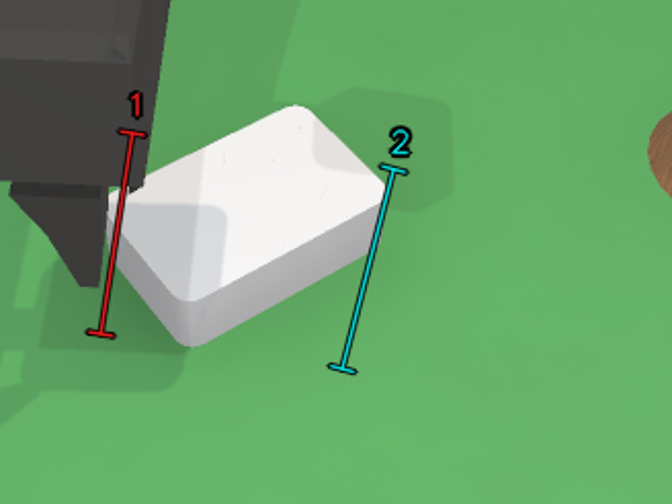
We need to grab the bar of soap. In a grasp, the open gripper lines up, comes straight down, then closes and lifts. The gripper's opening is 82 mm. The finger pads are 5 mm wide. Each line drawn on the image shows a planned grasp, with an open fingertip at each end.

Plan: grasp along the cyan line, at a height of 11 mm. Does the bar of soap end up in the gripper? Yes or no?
No
